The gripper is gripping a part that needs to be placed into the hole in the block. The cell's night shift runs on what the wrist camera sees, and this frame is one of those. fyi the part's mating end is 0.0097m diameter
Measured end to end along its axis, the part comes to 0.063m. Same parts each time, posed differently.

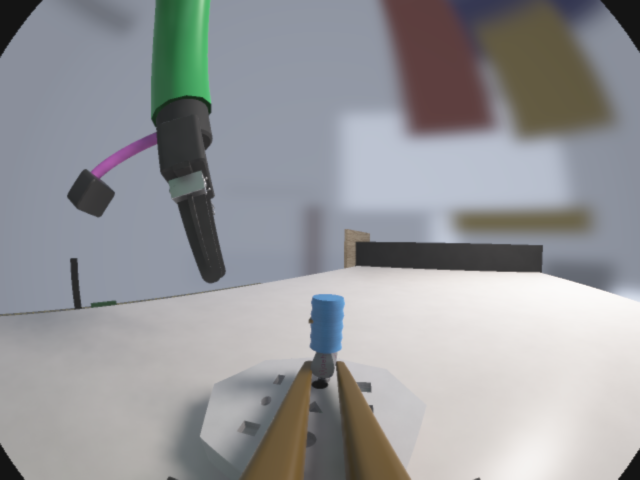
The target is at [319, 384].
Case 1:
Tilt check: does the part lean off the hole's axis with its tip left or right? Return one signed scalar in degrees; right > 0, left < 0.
-1.6
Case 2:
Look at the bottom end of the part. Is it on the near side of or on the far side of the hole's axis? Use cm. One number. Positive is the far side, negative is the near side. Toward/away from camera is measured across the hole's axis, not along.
+0.55
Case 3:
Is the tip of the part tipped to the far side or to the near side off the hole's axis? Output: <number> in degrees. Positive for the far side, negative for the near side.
+0.1
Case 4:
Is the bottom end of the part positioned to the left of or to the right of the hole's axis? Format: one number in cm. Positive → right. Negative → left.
+0.28
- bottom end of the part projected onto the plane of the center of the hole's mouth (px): [323, 380]

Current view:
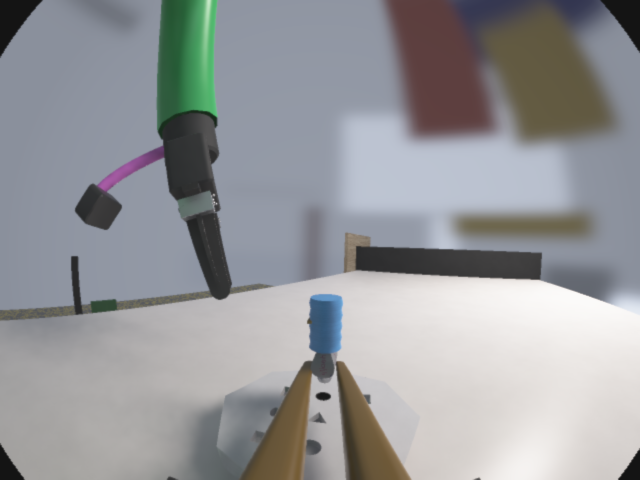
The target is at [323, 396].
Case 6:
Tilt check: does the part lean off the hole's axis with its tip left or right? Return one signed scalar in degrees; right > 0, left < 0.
+0.9
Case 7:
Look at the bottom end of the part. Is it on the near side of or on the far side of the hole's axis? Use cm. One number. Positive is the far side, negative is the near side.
-0.31
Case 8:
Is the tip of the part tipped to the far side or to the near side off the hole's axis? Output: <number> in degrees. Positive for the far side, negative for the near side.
+0.8
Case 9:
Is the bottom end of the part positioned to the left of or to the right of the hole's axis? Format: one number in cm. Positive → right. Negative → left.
+0.03
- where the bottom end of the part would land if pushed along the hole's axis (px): [323, 398]

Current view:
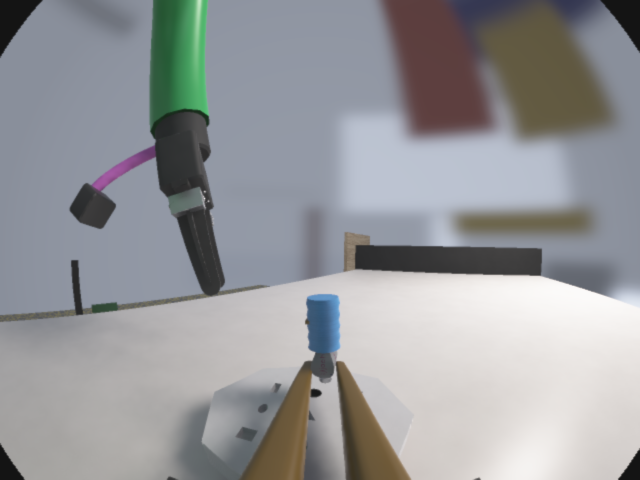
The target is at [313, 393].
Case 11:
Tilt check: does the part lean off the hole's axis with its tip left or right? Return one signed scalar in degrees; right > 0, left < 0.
+2.8
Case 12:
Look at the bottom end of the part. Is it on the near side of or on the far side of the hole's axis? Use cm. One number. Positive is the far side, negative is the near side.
-0.03
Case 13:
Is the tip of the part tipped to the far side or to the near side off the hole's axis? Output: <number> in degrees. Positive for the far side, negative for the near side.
+0.1
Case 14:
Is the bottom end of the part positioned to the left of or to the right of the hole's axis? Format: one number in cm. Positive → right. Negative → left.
+0.83
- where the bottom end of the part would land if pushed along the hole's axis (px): [325, 393]

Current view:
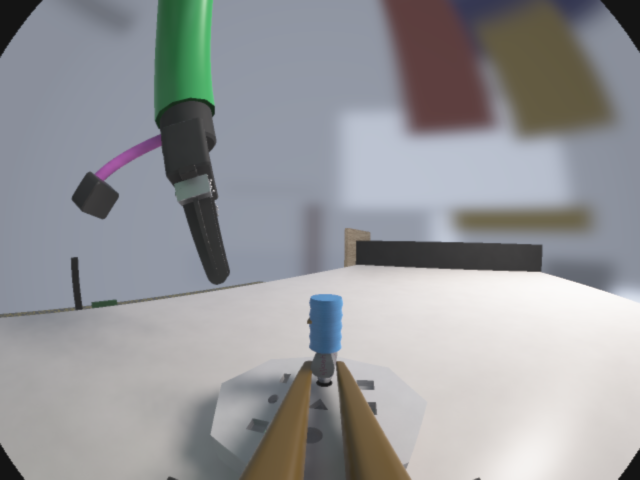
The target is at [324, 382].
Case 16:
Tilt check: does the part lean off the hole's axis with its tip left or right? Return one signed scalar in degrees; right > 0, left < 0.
0.0
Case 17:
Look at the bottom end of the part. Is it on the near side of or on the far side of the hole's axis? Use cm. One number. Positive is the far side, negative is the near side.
0.00
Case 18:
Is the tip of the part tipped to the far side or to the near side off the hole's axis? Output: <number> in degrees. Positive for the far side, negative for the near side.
0.0
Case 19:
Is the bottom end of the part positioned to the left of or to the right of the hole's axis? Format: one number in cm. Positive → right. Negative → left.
0.00
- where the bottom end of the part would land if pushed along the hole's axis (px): [324, 382]

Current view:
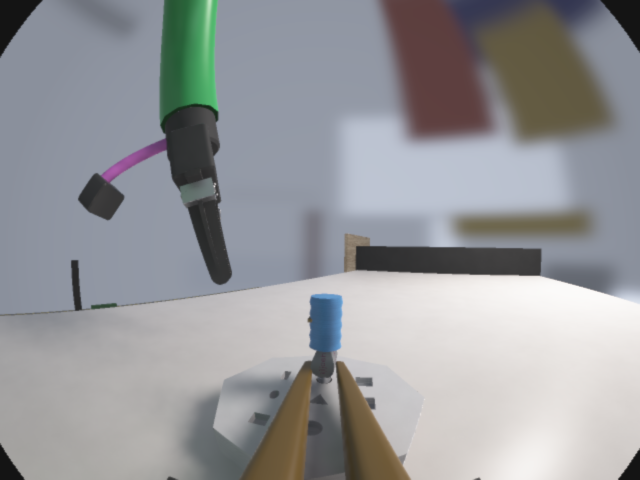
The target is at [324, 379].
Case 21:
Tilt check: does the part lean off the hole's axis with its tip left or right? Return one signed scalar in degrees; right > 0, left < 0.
-0.1
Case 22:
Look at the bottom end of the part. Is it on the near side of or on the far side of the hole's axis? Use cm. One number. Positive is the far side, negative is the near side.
-0.56
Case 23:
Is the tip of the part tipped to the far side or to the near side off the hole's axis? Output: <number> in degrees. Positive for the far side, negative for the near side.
-1.8
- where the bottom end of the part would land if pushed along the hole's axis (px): [324, 383]

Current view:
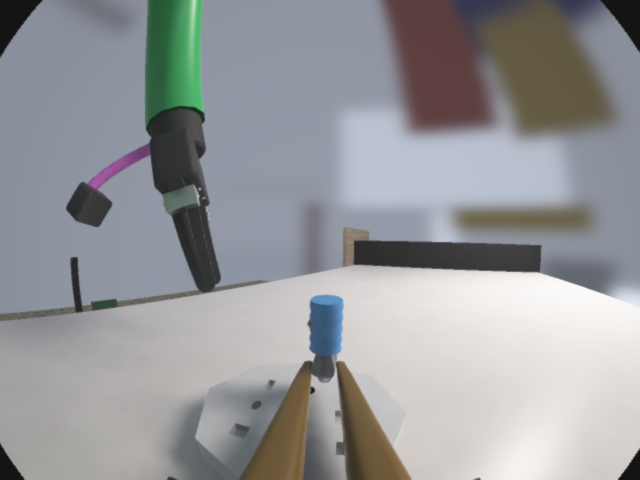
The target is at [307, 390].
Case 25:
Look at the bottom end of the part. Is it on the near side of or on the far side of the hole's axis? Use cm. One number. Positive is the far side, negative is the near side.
-0.05
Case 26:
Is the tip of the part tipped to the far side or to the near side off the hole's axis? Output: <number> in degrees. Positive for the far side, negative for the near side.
+4.3
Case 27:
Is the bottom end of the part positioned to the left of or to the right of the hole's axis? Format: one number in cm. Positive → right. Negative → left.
+1.25
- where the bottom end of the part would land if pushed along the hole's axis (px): [324, 390]
